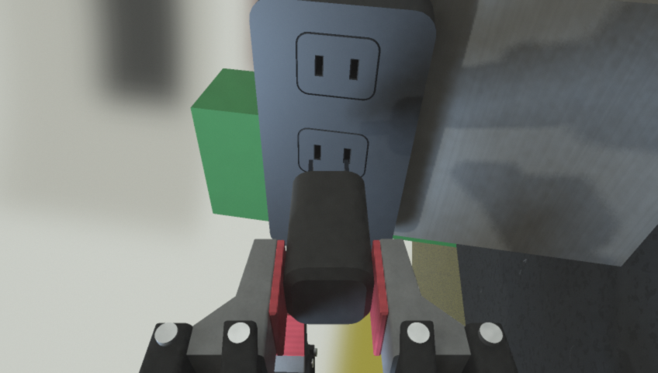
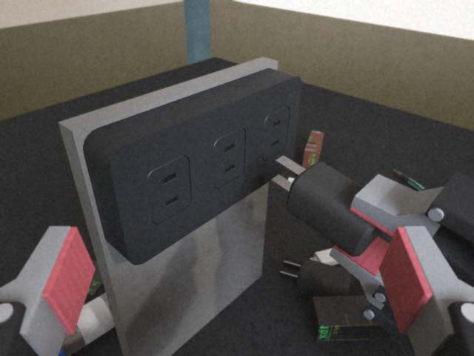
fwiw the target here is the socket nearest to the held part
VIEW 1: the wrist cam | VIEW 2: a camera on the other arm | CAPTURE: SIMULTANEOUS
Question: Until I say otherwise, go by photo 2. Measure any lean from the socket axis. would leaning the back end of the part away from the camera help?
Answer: no
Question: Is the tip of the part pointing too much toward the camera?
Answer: Yes
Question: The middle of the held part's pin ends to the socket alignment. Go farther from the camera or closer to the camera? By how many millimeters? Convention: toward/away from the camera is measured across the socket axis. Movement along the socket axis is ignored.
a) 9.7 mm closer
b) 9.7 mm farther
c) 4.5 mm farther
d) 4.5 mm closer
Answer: a
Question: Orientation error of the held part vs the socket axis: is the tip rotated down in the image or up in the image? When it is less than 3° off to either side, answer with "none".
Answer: up
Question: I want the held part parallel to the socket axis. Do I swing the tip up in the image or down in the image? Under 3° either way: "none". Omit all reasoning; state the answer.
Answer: down
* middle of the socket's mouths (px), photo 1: (332, 154)
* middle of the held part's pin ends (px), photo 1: (328, 165)
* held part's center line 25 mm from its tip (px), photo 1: (328, 215)
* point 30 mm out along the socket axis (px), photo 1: (320, 203)
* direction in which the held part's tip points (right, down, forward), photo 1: [0.00, -0.67, 0.74]
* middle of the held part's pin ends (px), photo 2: (276, 168)
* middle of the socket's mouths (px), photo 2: (230, 158)
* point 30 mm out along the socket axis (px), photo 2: (275, 181)
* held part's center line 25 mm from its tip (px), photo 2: (316, 194)
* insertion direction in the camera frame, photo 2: [-0.73, -0.39, 0.56]
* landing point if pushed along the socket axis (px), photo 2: (244, 153)
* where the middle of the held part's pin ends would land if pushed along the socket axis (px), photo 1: (336, 132)
